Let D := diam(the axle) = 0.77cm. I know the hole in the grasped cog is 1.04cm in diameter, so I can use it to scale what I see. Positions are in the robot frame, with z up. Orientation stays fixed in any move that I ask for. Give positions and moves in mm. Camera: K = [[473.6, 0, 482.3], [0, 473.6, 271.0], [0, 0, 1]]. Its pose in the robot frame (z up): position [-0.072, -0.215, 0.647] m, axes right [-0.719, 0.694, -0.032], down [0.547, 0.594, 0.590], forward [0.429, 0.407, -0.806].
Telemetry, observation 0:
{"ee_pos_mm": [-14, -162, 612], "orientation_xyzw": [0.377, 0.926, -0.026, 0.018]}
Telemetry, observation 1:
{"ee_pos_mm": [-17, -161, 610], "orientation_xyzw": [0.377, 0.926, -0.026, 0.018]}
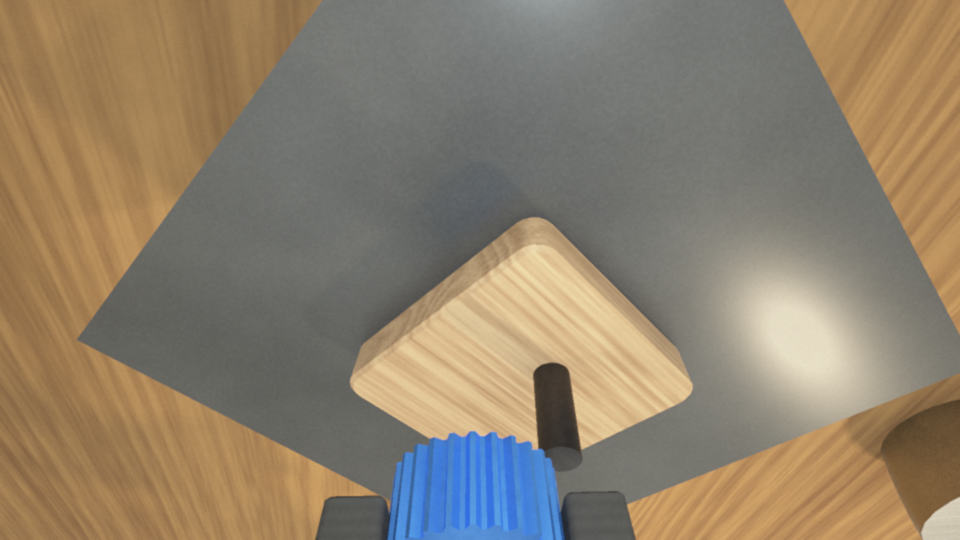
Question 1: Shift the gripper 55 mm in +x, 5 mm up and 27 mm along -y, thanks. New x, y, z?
[38, -188, 615]
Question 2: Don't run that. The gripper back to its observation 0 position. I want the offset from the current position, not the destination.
[3, -1, 2]
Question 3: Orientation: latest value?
[0.377, 0.926, -0.026, 0.018]
